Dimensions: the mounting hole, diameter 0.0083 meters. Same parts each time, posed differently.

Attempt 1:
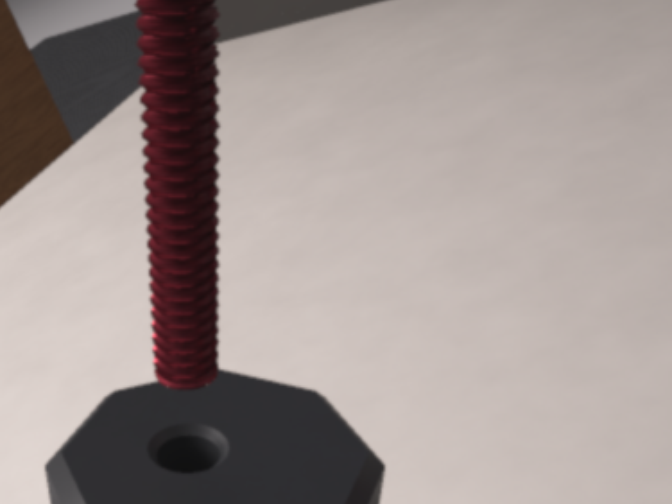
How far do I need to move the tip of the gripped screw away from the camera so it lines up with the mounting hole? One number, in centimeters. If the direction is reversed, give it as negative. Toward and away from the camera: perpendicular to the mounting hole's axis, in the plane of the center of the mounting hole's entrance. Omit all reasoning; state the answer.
0.00

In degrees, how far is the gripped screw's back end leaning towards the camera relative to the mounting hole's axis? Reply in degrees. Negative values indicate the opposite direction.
0

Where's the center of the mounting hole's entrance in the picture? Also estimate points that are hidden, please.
[188, 447]

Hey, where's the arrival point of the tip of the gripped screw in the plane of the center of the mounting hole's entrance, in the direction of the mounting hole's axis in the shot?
[188, 447]

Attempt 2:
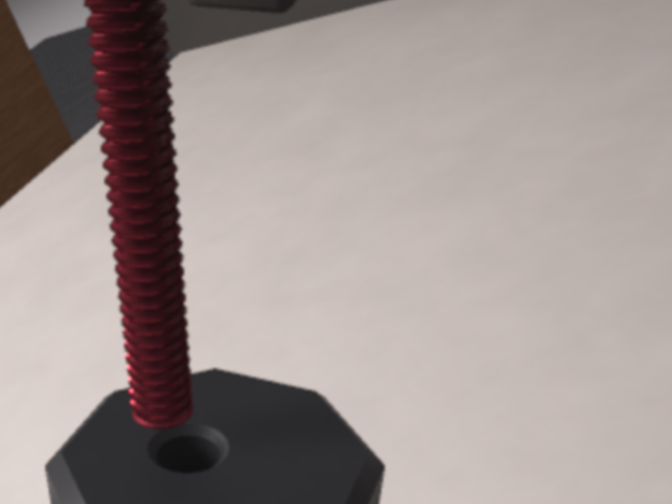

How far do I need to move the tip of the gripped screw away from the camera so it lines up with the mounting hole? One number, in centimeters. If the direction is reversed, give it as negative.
-0.15

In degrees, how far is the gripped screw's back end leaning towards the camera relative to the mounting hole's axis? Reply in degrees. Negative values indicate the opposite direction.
-1

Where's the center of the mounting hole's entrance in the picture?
[188, 447]

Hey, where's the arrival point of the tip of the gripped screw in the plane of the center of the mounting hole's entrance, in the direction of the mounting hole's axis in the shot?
[164, 441]
